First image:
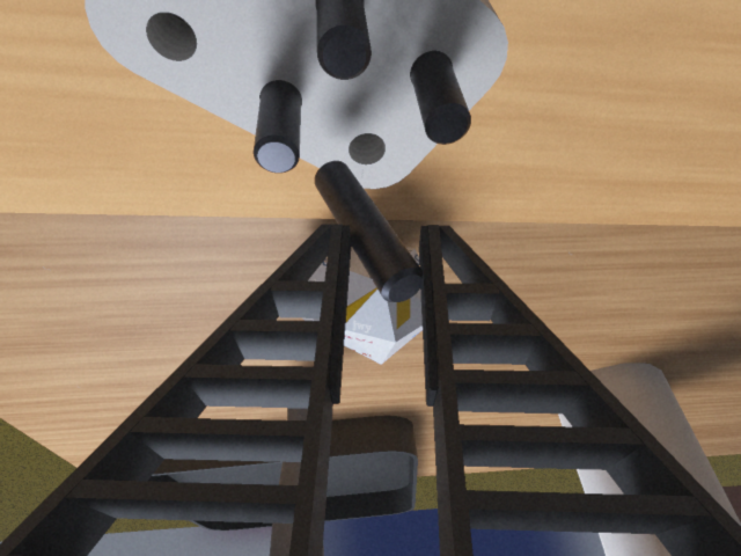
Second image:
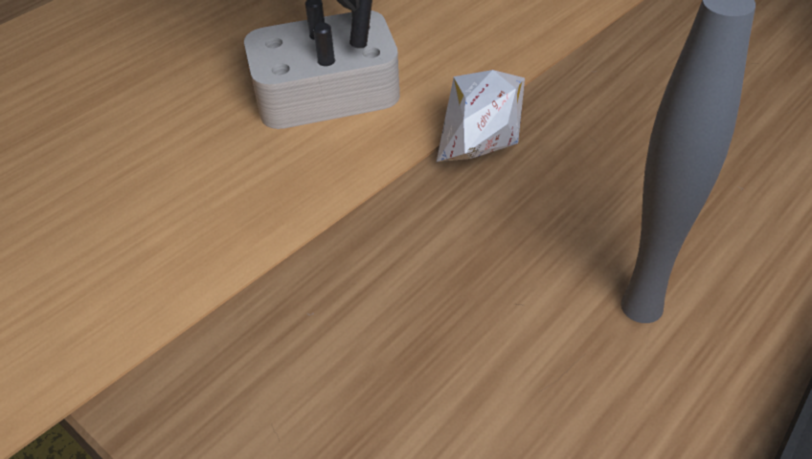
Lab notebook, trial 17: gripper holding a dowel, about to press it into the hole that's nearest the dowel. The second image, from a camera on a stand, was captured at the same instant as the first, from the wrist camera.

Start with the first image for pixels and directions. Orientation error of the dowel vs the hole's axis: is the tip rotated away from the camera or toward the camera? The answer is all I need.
away
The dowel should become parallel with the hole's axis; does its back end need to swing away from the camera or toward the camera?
away
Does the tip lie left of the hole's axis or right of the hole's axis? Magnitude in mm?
left, 7.7 mm
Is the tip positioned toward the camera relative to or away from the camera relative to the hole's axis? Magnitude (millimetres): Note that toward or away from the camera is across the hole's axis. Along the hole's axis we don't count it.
toward, 0.3 mm
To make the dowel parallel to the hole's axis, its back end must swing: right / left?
left
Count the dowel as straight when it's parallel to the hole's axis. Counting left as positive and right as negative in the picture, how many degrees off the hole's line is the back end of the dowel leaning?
-20°
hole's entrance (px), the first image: [367, 149]
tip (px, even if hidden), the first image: [330, 175]
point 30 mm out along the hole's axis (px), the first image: [380, 258]
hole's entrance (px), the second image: [371, 52]
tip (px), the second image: [358, 46]
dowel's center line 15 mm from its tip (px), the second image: [362, 11]
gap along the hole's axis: 7.9 mm
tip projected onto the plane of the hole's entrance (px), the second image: [359, 61]
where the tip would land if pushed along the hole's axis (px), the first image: [329, 150]
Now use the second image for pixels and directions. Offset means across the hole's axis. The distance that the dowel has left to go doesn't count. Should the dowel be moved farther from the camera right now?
Yes
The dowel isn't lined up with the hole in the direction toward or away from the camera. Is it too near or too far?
Too near
